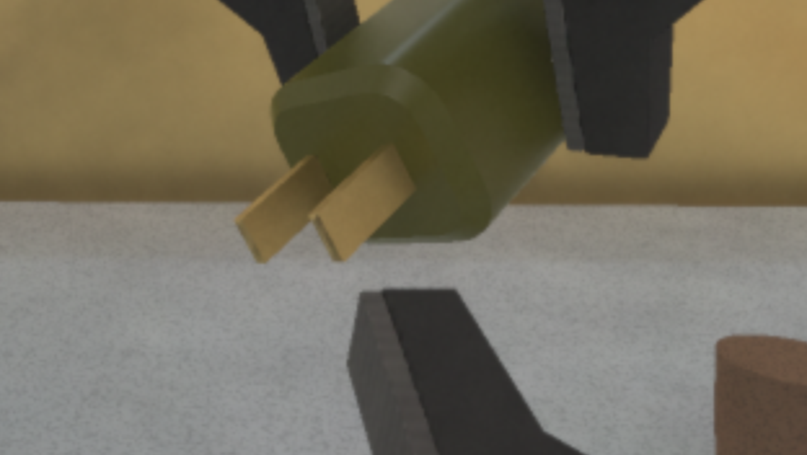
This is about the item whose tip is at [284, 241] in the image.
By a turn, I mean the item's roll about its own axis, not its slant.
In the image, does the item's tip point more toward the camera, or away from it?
Toward

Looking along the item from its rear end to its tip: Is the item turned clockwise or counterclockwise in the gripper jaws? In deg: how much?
Clockwise, 17 degrees

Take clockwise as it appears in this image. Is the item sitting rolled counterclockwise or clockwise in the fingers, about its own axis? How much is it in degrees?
Counterclockwise, 17 degrees
